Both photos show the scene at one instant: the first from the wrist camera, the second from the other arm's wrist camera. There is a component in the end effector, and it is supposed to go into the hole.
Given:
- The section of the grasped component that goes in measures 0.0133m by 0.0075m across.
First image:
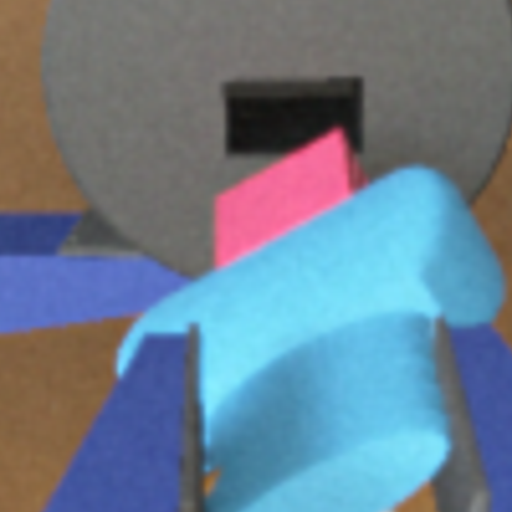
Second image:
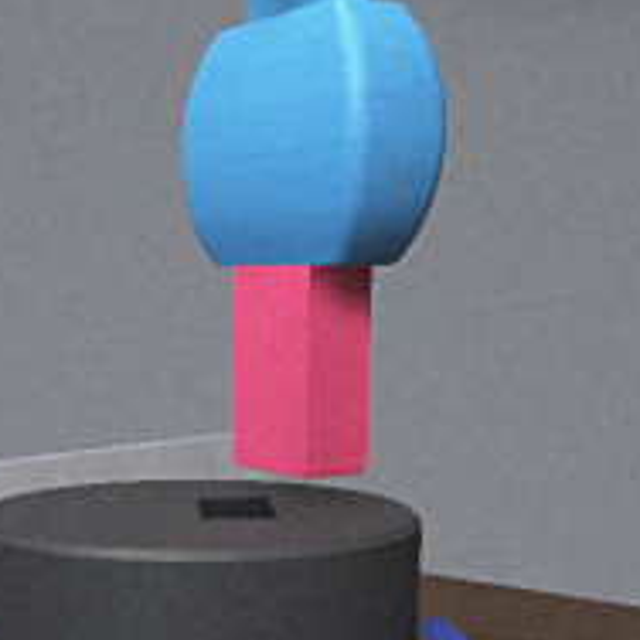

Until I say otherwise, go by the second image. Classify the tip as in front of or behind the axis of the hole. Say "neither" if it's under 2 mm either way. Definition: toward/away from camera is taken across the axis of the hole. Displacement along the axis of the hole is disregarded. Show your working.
The second image: tip at (298, 469), hole at (235, 507)
The first image: tip at (297, 194), hole at (294, 117)
Let g be the gap along the axis, d the offset away from the second image's camera, and s the offset to the right in the second image
s ≈ 6.4 mm
In the second image it looks 4.0 mm out along the axis: 0.99 g + 0.16 d = 4.0
In the first image it looks -0.4 mm across the axis (right is positive): 0.99 d - 0.16 s = -0.4
Solving: g = 3.9 mm, d = 0.6 mm
=> neither

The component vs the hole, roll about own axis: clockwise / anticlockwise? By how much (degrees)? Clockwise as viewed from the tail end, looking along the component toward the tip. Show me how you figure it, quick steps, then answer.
Across its tip, its midline runs from (269, 472) to (326, 467)
Matched to the hole, that would run from (263, 469) to (332, 469)
So it's rolled about 29° anticlockwise
=> 29 degrees anticlockwise

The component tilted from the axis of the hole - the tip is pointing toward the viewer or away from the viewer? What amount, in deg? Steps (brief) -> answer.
If it were straight, the component would be seen about 82° from end-on
It's seen about 82° from end-on
Its tail end leans 82 - 82 = 0°
=> 0 degrees

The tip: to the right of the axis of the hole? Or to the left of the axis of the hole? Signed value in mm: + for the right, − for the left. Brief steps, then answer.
Tip at (298, 469), hole at (235, 507)
Gap along the axis ≈ 3.9 mm
Pushed straight in, it lands at (297, 507)
Its miss has a component of 61.6 px to the right
Scale that way ≈ 9.6 px/mm
Offset = 61.6 / 9.6 = 6.4 mm
=> 6.4

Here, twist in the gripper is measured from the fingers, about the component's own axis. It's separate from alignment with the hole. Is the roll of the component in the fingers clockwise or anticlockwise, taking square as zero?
Anticlockwise
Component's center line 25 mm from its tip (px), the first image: (306, 289)
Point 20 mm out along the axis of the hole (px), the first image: (300, 183)
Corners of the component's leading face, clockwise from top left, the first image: (222, 195), (336, 131), (372, 192), (259, 255)
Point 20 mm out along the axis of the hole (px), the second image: (237, 311)
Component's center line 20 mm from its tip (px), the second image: (301, 270)
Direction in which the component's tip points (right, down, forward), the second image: [0.01, 0.97, 0.24]
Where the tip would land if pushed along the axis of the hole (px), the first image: (296, 180)
